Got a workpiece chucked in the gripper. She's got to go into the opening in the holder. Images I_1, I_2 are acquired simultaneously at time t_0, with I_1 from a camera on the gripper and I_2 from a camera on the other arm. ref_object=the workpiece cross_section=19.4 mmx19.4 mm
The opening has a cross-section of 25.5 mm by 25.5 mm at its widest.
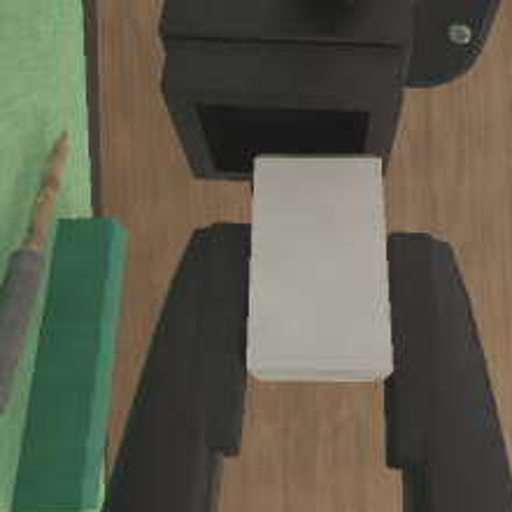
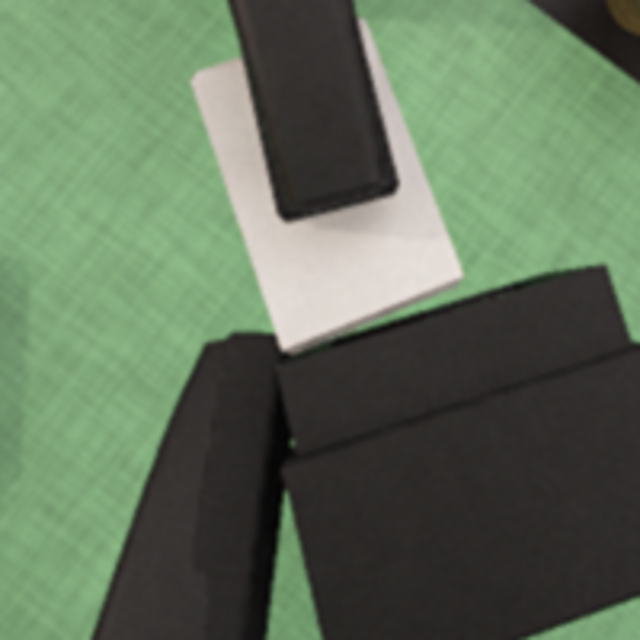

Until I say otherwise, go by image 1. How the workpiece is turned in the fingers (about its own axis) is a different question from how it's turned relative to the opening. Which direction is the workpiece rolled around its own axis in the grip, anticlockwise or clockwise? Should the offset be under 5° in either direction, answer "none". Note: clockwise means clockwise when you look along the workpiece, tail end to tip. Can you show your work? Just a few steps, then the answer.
Across its tip, its midline runs from [264, 172] to [370, 172]
Square in the fingers, that would run from [264, 172] to [370, 172]
So it's rolled about 0°
=> none
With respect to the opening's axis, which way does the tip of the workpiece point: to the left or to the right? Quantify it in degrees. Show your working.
Tip at [317, 172]
30 mm back along its center line: [318, 375]
If it were straight, that would be at [309, 373]
The difference has a component of 10.5 px to the right
At about 7.02 px/mm, that's 10.5 / 7.02 = 1.5 mm
Its tail end leans asin(1.5 / 30) = 3° that way, so its tip points to the left
=> 3° left
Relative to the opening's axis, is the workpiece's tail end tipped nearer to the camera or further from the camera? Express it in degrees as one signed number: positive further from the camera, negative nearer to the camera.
5
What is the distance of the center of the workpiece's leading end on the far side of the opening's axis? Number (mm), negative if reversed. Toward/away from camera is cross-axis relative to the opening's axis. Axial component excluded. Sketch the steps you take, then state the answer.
Image 1: tip at [317, 172], opening at [284, 144]
Image 2: tip at [374, 314], opening at [432, 311]
Let g be the gap along the axis, d the offset away from image 1's camera, and s the offset to the right in image 1
s ≈ 5.6 mm
In image 1 it looks 4.1 mm out along the axis: 0.91 g + 0.41 d - 0.01 s = 4.1
In image 2 it looks -6.2 mm across the axis (right is positive): -1.0 d + 0.03 s = -6.2
Solving: g = 1.7 mm, d = 6.4 mm
=> 6.4
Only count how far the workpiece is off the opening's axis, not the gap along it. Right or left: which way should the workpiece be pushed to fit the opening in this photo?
It should be pushed to the left.
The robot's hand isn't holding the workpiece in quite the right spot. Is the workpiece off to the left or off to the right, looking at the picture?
It's off to the right.
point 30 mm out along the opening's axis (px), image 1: [269, 350]
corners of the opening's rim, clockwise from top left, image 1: [194, 103], [370, 111], [359, 178], [214, 171]
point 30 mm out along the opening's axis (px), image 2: [363, 70]
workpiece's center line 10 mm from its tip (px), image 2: [343, 227]
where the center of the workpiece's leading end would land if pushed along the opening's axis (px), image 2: [378, 330]
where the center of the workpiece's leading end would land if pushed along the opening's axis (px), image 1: [317, 162]
